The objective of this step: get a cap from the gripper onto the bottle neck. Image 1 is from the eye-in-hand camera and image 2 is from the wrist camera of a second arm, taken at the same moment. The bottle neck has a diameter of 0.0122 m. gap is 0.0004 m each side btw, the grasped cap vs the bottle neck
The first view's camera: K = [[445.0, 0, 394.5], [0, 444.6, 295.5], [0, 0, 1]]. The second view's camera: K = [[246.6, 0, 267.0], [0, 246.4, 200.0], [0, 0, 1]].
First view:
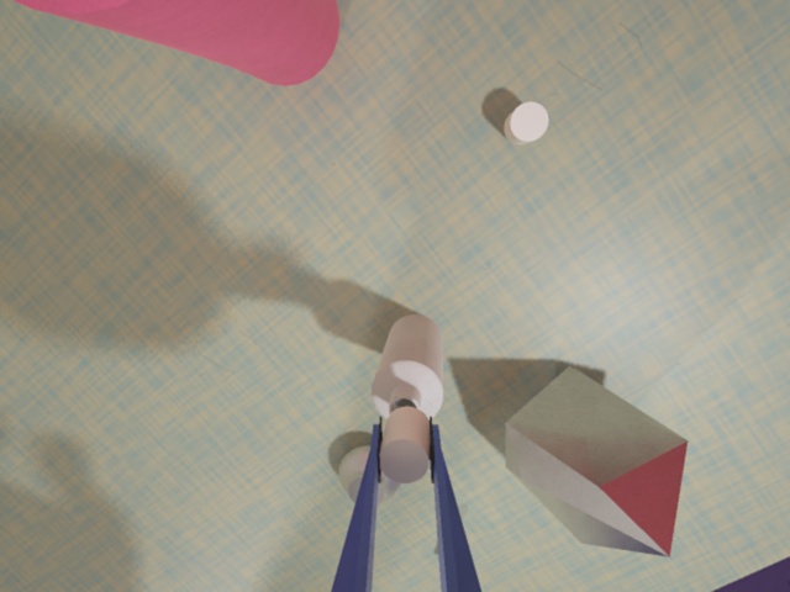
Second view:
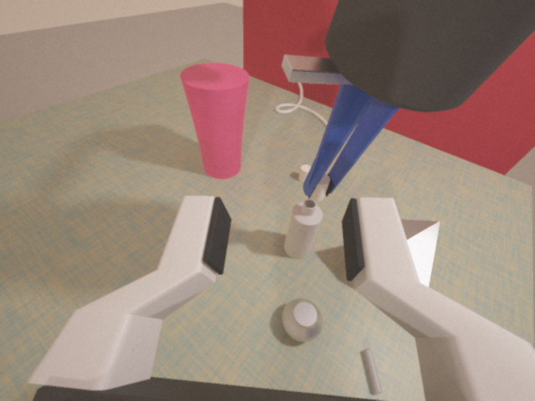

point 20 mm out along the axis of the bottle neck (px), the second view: (314, 188)
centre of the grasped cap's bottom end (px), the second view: (315, 195)
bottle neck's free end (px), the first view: (404, 410)
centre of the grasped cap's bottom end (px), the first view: (408, 426)
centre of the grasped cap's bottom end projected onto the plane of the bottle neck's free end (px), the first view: (410, 410)
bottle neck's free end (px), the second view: (310, 203)
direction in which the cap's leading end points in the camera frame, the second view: [-0.07, 0.67, 0.74]
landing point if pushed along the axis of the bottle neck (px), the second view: (312, 203)
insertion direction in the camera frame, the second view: [-0.07, 0.67, 0.74]
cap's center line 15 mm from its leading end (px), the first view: (405, 450)
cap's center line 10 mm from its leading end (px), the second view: (317, 187)

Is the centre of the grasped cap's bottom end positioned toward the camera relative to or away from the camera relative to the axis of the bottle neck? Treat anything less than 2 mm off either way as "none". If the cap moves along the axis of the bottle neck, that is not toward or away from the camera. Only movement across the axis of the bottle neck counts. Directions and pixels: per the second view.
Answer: none
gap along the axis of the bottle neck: 1.13 cm
